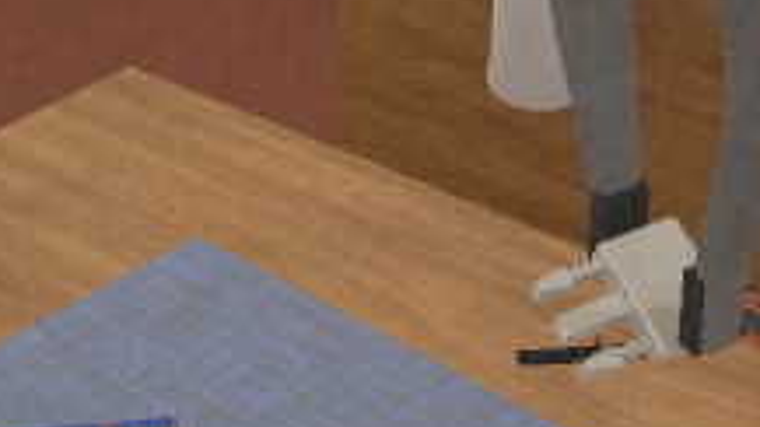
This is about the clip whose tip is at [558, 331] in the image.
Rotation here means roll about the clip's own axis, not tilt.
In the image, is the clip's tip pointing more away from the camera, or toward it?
Toward

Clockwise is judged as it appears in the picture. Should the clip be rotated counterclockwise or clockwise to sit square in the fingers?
Counterclockwise

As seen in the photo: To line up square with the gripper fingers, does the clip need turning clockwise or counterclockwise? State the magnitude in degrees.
27° counterclockwise
